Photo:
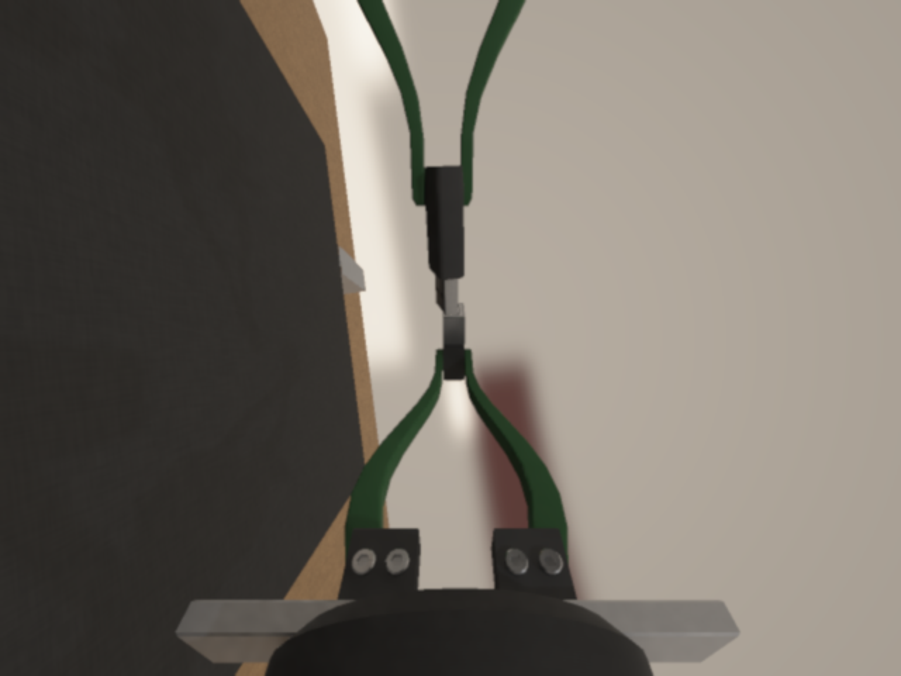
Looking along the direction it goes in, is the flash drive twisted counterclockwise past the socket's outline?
Yes.

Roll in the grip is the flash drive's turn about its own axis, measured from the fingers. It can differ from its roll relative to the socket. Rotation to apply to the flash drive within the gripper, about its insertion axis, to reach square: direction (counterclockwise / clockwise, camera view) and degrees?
clockwise, 17°

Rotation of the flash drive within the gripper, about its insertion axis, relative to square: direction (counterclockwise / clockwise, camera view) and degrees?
counterclockwise, 17°

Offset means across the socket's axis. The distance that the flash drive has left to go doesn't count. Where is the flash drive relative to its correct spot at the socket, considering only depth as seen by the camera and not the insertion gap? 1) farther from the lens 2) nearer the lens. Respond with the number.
2

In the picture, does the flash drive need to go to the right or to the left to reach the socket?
It needs to go to the right.

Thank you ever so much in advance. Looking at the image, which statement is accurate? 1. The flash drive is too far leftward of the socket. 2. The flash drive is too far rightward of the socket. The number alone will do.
1

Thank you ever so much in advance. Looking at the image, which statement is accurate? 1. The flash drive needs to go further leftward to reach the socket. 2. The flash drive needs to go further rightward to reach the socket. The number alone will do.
2
